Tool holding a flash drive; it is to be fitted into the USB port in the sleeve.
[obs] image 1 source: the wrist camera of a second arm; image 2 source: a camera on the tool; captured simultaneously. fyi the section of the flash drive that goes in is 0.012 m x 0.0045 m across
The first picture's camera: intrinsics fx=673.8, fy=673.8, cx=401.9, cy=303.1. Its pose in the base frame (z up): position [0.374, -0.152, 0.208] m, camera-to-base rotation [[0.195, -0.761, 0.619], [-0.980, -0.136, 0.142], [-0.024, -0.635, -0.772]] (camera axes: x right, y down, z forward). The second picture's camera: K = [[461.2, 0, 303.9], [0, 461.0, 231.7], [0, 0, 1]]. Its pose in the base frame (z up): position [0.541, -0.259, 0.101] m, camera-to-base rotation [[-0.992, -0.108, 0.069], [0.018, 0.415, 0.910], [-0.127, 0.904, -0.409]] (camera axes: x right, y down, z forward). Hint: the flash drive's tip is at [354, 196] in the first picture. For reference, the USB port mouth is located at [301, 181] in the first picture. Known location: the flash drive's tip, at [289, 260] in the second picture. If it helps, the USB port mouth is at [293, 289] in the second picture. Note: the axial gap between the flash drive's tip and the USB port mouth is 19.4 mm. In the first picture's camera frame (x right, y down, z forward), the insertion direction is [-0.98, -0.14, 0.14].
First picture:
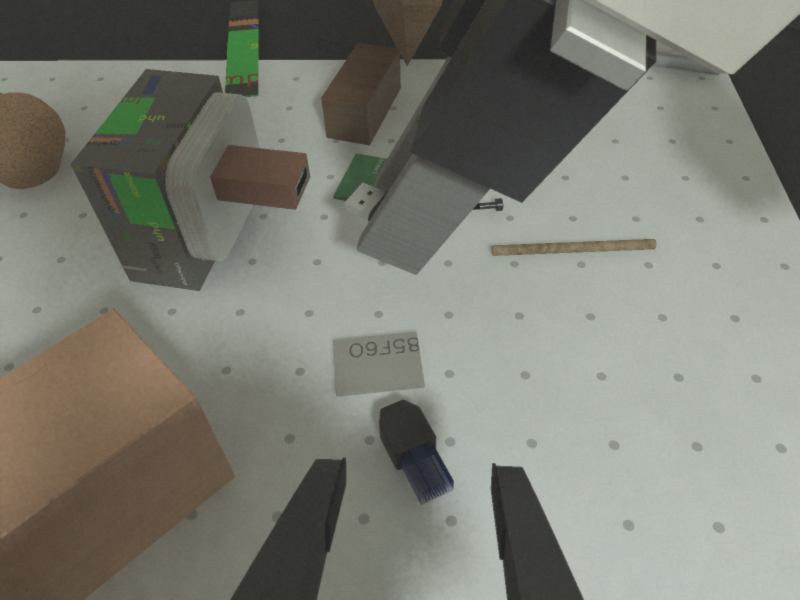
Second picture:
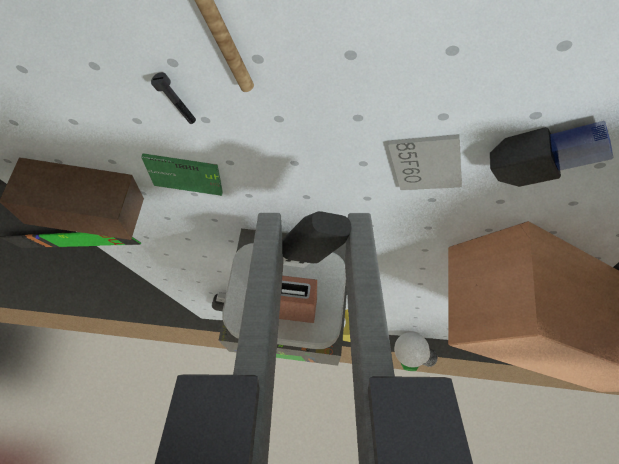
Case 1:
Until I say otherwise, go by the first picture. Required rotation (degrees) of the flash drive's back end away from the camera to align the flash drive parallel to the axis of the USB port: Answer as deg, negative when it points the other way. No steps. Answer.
16.8

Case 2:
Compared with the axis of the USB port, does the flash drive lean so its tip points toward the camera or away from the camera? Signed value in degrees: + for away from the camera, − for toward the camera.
16.8

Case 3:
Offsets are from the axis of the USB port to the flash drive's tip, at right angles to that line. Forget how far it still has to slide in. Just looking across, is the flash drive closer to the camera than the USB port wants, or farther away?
farther away

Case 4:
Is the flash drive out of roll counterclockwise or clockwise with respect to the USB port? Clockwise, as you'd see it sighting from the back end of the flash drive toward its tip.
counterclockwise
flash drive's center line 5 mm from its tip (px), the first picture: [365, 201]
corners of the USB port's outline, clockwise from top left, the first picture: [305, 165], [307, 175], [297, 197], [296, 187]
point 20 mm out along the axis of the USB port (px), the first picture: [353, 187]
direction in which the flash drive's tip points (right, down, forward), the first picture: [-0.83, -0.42, 0.36]
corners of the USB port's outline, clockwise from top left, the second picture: [279, 282], [308, 285], [307, 296], [277, 293]
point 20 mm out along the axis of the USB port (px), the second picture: [291, 273]
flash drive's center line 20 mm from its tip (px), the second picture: [309, 243]
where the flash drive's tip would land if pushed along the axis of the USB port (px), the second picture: [292, 276]
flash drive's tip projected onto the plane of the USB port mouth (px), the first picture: [304, 190]

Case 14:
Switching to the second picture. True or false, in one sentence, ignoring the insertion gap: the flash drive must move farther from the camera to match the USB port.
False, it must not move farther from the camera.
